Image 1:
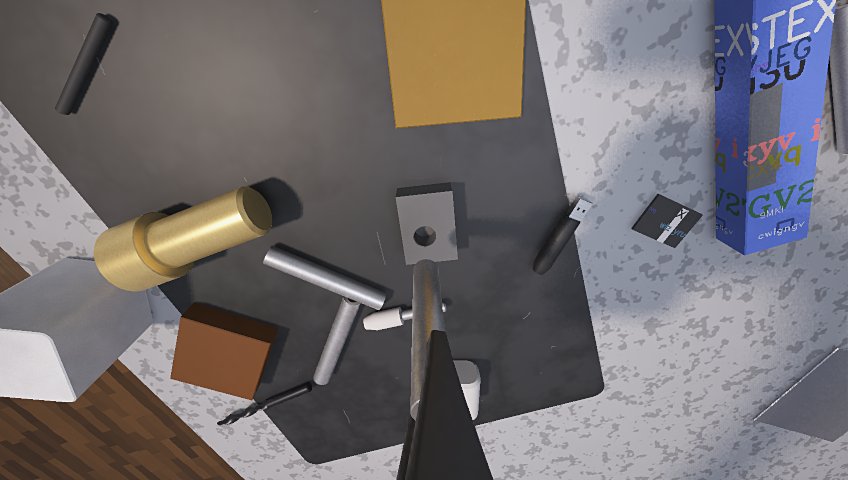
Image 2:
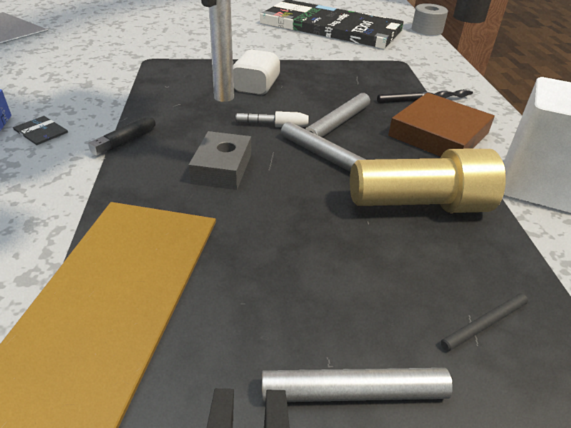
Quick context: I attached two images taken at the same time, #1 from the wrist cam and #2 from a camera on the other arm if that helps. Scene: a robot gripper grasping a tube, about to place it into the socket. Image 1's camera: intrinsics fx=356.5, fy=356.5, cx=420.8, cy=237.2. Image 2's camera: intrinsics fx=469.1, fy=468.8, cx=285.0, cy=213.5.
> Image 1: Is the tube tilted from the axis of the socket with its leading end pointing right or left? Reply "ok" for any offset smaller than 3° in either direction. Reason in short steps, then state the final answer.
Leading end at x=426, y=270
30 mm back along its center line: x=427, y=310
If it were straight, that would be at x=427, y=310
The difference has a component of 0.0 px right
At about 2.56 px/mm, that's 0.0 / 2.56 = 0.0 mm
Its rear end leans asin(0.0 / 30) = 0° that way
=> ok

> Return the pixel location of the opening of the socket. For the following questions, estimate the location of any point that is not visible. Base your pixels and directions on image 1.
x=425, y=236

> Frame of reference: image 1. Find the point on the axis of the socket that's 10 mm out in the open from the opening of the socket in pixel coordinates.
x=425, y=245

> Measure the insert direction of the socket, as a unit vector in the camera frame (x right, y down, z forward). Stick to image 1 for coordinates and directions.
[-0.01, -0.45, 0.89]

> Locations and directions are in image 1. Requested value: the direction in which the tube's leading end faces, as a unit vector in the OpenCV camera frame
[-0.01, -0.45, 0.89]

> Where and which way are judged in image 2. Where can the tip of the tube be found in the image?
x=224, y=97

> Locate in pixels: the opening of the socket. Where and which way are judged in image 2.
x=226, y=146

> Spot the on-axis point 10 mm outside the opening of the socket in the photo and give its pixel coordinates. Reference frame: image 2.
x=225, y=133

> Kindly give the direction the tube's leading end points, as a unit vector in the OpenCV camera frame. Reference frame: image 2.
[-0.04, 0.77, 0.64]

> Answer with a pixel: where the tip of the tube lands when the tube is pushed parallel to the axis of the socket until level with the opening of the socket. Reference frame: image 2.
x=226, y=146

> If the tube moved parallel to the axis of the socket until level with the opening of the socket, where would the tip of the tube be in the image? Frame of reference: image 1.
x=424, y=236
